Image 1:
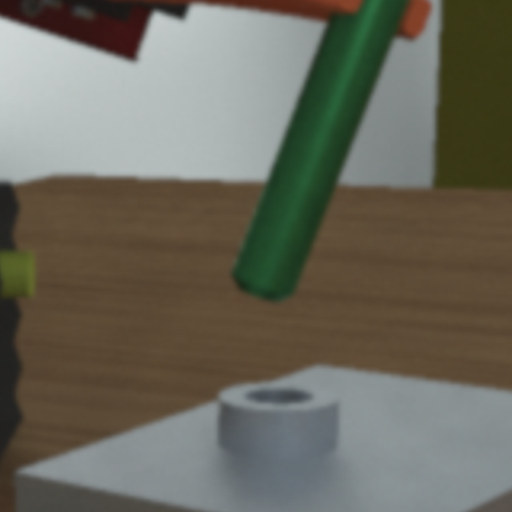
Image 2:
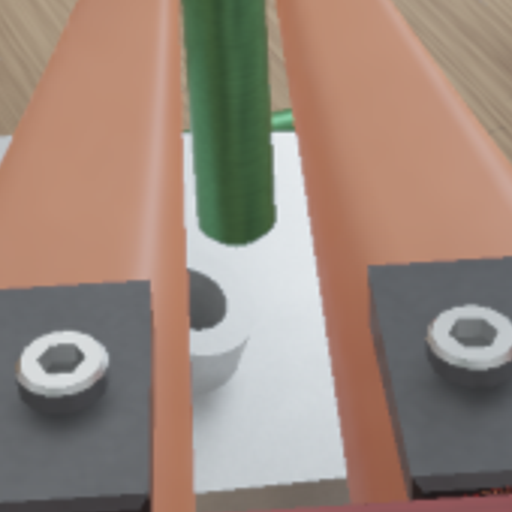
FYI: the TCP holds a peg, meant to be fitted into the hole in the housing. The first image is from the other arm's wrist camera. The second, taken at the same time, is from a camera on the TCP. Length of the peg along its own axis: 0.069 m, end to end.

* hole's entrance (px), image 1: [278, 396]
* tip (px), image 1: [257, 295]
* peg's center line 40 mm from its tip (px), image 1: [364, 19]
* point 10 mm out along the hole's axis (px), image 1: [280, 327]
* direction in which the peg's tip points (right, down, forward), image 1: [-0.31, 0.92, 0.25]
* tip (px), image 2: [237, 232]
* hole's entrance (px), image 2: [189, 298]
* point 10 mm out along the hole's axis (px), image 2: [210, 240]
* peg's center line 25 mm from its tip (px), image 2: [226, 41]
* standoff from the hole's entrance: 14.5 mm
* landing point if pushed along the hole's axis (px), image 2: [206, 317]
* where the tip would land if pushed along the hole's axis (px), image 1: [255, 395]
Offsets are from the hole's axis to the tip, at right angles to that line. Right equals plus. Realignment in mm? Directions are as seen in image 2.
-2.6 mm
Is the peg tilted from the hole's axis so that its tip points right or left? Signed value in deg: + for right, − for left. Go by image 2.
20
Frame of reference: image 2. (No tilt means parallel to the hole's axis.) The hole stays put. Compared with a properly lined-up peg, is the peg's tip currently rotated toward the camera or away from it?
The tip is rotated 5° toward the camera.
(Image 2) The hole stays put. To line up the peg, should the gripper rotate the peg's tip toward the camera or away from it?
Rotate the tip 5° away from the camera.
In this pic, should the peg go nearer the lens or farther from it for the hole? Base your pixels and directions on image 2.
Farther
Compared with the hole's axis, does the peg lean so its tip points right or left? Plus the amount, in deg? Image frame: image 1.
left, 20 degrees
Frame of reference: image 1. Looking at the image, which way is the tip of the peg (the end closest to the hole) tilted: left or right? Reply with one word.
left
